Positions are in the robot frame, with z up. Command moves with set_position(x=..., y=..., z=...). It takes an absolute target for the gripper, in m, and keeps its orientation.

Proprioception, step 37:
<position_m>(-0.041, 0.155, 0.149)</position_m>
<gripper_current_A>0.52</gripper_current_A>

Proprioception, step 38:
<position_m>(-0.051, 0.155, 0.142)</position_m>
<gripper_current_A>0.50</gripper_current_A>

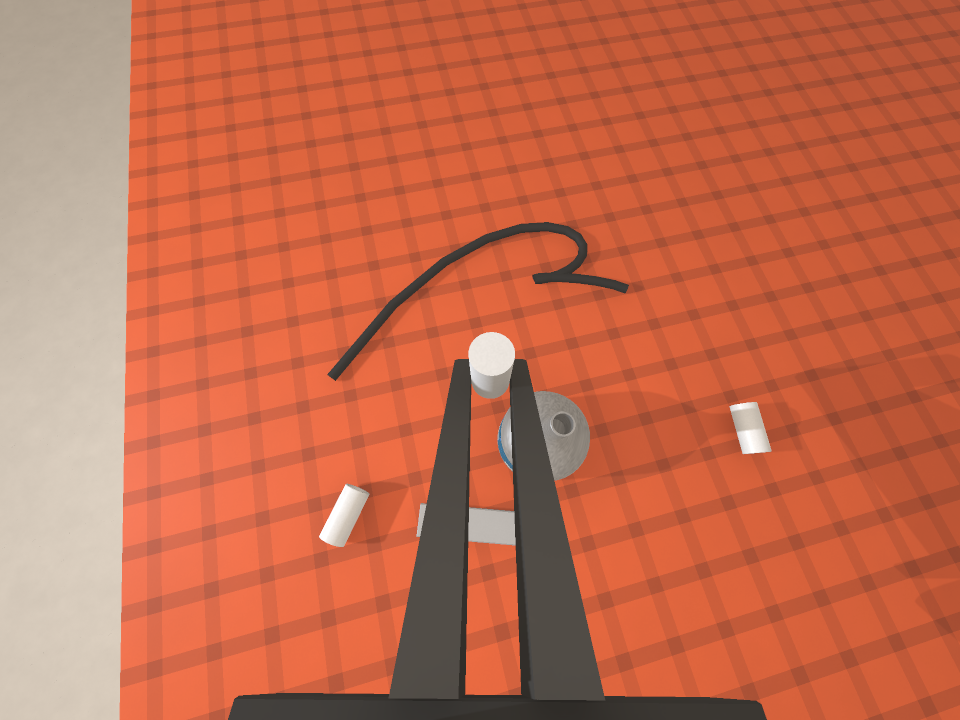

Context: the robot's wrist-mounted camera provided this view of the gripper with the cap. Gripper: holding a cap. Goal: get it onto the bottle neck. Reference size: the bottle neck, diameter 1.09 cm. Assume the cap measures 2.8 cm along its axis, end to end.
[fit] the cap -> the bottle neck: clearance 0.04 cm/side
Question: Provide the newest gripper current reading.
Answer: 0.50 A

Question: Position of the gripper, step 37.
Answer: (-0.041, 0.155, 0.149)

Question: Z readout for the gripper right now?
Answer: 0.142
